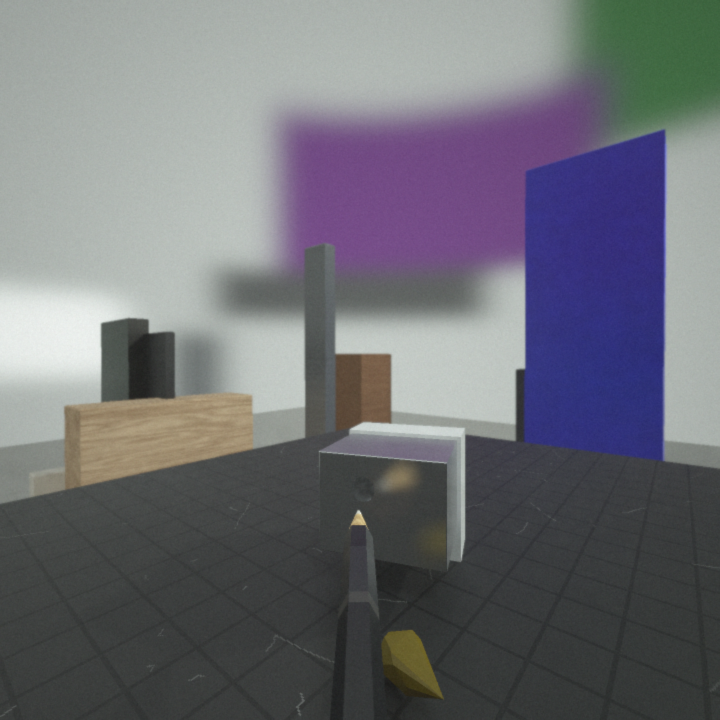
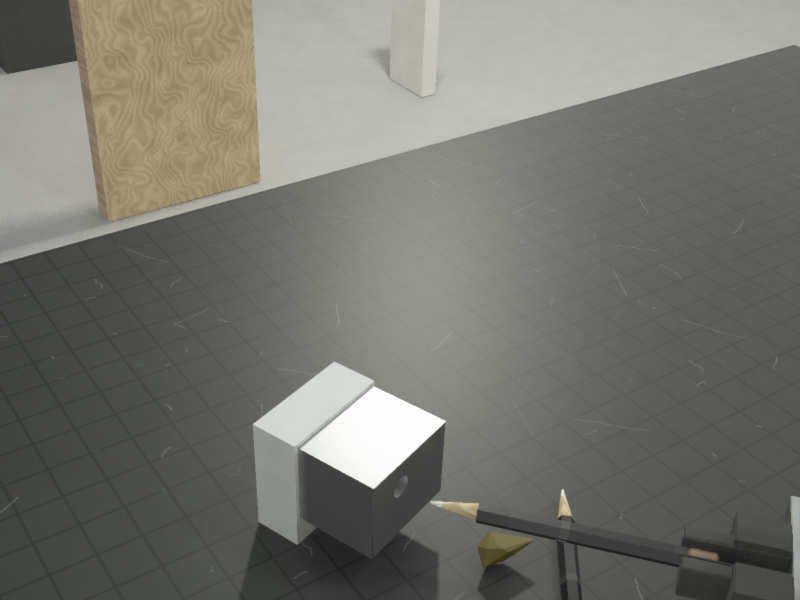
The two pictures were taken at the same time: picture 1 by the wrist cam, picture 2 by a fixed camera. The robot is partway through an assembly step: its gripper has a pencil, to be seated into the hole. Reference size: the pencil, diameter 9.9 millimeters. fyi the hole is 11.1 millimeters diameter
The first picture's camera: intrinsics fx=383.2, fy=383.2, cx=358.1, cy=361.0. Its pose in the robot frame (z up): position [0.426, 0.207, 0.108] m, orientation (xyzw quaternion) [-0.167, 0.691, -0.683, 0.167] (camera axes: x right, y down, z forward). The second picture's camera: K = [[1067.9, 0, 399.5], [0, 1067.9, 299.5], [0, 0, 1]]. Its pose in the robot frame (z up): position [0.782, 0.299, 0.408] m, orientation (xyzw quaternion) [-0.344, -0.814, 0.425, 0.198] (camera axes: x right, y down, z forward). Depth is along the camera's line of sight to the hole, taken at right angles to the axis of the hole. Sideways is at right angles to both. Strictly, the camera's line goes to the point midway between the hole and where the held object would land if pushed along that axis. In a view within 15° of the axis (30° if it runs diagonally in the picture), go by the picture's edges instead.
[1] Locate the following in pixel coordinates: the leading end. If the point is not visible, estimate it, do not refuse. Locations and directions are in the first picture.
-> [358, 511]

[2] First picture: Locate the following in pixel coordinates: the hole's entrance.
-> [362, 489]

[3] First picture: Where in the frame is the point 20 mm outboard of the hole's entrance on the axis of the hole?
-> [346, 505]

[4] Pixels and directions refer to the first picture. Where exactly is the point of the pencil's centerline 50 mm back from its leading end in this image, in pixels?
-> [358, 581]

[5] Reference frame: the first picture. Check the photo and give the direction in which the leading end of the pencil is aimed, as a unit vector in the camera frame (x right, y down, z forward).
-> [0.00, 0.00, 1.00]

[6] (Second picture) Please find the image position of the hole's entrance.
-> [400, 486]

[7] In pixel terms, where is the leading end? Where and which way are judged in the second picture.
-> [430, 502]

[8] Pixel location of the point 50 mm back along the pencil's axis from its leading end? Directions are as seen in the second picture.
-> [534, 525]

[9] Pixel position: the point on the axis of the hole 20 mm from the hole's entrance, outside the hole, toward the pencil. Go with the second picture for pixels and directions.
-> [435, 505]

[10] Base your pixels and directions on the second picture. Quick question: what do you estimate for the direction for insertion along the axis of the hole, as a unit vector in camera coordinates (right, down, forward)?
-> [-0.81, -0.35, 0.47]

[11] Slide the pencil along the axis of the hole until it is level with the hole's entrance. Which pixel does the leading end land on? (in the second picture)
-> [404, 488]

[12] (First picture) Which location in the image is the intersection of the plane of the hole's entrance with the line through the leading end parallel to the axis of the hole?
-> [369, 498]

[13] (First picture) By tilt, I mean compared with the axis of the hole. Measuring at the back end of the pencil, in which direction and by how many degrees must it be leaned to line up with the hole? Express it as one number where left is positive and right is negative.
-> +20°

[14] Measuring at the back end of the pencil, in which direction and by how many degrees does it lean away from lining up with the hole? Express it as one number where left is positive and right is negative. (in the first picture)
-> -20°

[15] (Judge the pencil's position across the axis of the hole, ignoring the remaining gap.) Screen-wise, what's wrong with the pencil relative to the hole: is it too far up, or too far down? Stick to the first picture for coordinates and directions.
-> It's too far down on the screen.

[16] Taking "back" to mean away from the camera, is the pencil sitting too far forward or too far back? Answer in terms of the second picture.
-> too far back
